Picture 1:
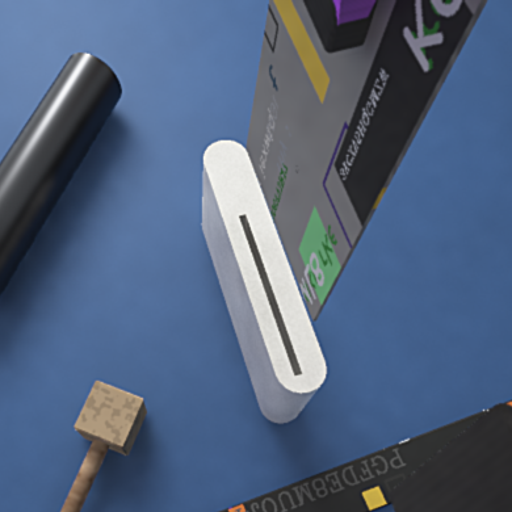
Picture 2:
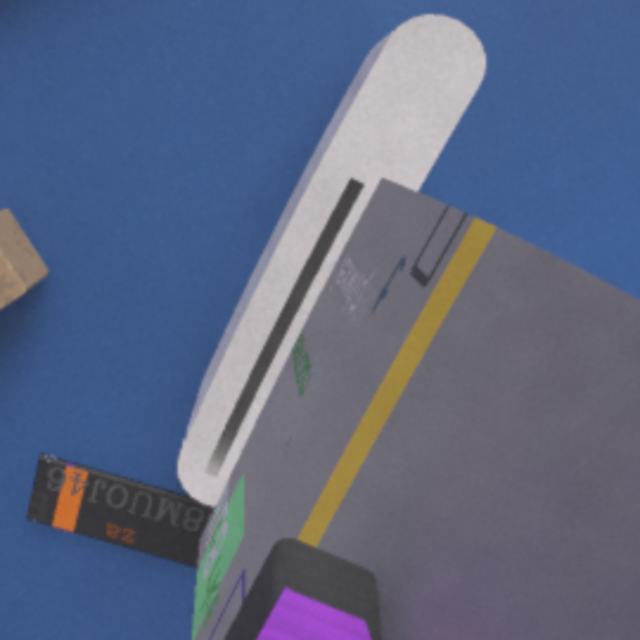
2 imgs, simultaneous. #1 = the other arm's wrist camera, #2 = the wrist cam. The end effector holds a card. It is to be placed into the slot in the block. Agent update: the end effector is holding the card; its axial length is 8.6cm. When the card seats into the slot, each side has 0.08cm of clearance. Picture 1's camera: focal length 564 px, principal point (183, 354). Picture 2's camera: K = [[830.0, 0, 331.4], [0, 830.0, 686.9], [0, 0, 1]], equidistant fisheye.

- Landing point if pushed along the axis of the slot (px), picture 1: (265, 280)
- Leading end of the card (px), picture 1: (278, 229)
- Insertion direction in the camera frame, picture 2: [-0.04, -0.64, 0.77]
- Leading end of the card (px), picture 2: (285, 368)
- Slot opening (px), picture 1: (268, 290)
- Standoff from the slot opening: 29.0 mm

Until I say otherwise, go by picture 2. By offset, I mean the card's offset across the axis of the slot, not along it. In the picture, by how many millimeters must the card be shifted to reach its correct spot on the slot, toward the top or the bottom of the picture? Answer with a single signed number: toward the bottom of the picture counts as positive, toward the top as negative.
+3.3 mm
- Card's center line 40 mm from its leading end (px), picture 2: (305, 505)

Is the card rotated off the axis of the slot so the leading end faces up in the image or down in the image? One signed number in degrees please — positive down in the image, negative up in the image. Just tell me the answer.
1

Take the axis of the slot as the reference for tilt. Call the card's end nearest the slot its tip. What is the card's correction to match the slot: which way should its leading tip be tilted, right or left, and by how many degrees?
Right, 3 degrees

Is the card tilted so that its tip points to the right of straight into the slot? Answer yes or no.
no
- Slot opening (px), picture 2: (277, 334)
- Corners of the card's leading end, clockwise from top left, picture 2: (376, 186), (382, 190), (209, 533), (203, 531)
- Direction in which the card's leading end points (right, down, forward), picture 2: [-0.09, -0.62, 0.78]
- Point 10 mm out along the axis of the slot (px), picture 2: (276, 351)
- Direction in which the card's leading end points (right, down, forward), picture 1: [-0.01, 0.37, 0.93]
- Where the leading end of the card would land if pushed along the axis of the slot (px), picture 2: (287, 314)

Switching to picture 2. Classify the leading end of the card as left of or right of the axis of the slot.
Right

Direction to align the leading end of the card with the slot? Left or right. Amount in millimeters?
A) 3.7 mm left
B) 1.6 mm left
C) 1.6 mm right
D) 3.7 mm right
B
